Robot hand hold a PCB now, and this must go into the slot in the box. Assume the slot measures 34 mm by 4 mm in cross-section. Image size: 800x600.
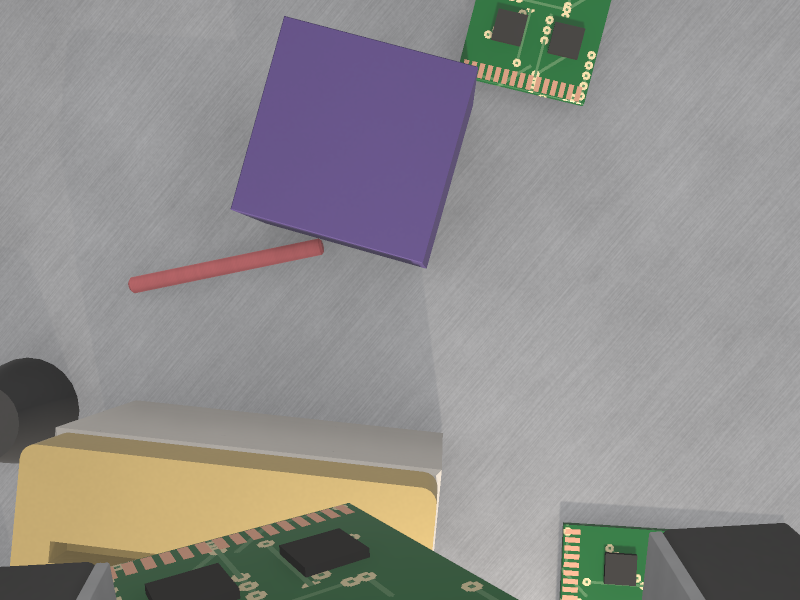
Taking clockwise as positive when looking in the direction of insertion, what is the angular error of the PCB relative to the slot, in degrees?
-10°

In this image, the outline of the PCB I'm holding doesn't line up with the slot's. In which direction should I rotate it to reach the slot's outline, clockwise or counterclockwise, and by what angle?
Clockwise, 10°.

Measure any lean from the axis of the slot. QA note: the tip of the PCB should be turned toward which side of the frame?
Right

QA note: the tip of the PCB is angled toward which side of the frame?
Left

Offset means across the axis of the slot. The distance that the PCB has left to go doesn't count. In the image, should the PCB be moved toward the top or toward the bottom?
Bottom

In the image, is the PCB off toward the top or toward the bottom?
Top

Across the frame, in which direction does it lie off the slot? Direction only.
right

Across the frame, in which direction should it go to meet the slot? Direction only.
left
